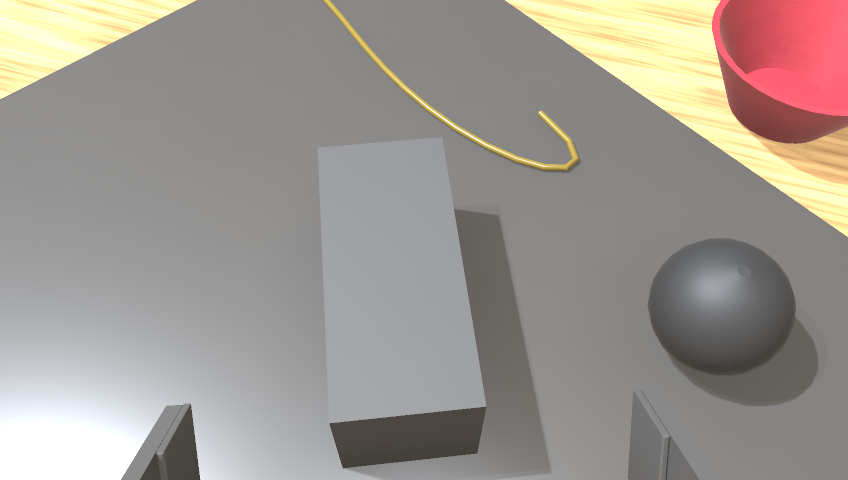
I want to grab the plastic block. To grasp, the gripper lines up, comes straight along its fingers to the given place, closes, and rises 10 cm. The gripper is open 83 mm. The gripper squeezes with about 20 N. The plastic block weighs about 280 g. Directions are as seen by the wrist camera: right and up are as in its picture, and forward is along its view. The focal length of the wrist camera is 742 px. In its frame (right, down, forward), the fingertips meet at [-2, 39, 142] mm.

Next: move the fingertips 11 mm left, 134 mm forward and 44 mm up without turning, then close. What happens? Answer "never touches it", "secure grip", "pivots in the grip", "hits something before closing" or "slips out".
never touches it
